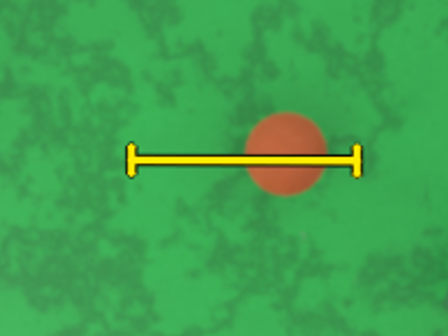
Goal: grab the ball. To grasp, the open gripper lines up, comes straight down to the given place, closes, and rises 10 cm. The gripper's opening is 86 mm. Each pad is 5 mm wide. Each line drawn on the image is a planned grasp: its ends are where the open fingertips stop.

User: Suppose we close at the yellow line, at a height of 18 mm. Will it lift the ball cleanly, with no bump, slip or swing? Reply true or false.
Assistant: true
